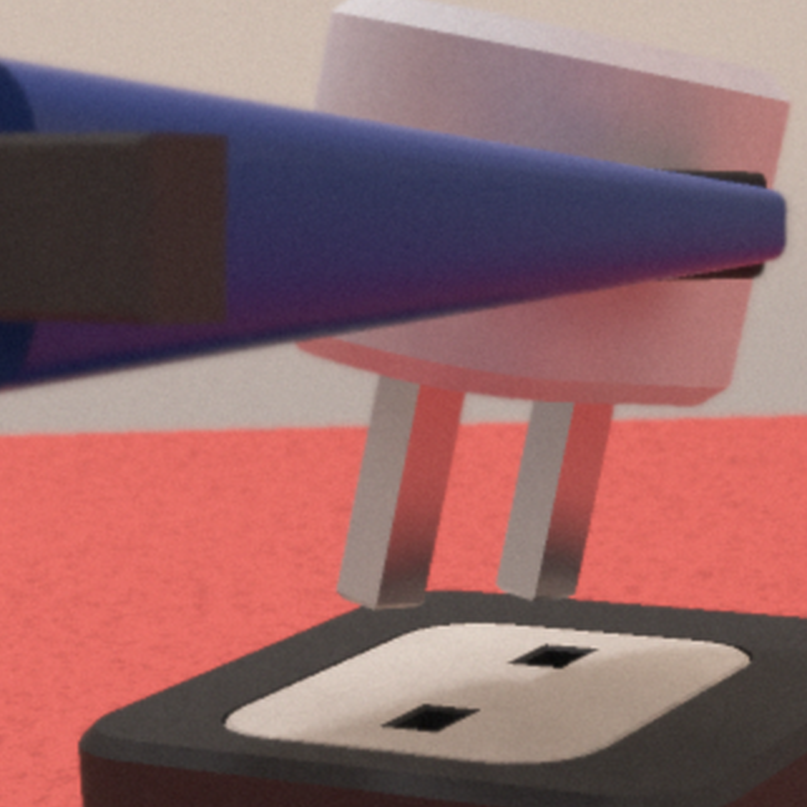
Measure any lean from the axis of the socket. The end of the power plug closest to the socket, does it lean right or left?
It leans left.

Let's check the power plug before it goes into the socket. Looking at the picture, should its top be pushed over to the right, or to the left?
Left

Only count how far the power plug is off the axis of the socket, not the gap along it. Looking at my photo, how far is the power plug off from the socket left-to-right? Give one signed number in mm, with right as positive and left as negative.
-2.5 mm

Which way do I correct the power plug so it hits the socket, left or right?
right

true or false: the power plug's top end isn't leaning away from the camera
false

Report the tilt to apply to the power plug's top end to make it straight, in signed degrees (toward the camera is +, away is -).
+2°

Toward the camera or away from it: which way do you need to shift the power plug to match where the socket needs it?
Away

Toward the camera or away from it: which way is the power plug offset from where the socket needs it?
Toward
